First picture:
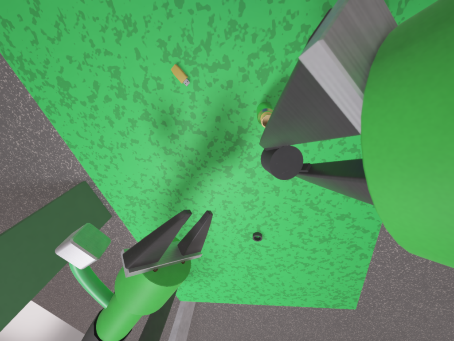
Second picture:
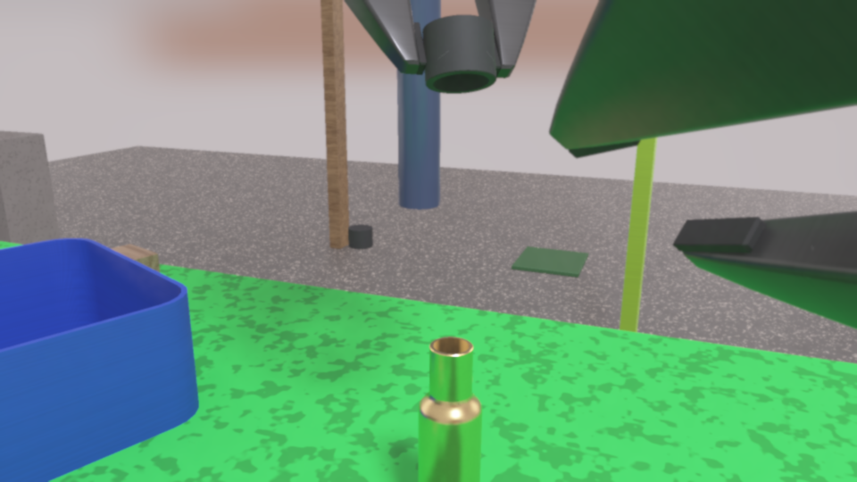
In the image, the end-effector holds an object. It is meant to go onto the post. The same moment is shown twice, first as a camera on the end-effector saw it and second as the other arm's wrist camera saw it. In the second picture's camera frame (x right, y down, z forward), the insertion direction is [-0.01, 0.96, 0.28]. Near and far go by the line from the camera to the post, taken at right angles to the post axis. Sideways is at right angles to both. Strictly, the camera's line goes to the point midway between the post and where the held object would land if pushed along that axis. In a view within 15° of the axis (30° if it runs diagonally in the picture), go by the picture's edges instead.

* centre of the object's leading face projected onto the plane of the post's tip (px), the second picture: (455, 349)
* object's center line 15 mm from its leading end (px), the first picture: (285, 162)
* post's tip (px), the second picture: (451, 345)
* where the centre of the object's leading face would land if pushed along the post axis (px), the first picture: (266, 124)
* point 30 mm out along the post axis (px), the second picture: (452, 260)
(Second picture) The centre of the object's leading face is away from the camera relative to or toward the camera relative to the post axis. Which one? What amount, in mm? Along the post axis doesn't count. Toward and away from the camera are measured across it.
toward, 2.9 mm
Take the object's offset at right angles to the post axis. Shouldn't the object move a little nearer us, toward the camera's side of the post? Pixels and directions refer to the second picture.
No
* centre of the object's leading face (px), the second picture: (461, 83)
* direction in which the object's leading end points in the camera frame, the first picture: [-0.14, -0.27, 0.95]
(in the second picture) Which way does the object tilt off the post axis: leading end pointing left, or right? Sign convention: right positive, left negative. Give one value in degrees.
4
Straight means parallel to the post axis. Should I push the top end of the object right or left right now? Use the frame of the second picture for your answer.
Right
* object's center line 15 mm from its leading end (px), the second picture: (458, 33)
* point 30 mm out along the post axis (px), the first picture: (270, 129)
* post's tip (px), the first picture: (267, 121)
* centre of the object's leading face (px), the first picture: (275, 157)
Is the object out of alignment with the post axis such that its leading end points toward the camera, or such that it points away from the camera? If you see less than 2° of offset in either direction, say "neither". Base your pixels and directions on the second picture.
toward
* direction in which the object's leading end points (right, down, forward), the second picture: [0.05, 1.00, -0.08]
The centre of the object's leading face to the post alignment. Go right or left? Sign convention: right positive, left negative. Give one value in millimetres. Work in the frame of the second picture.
-1.5
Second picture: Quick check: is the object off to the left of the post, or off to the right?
It's off to the right.
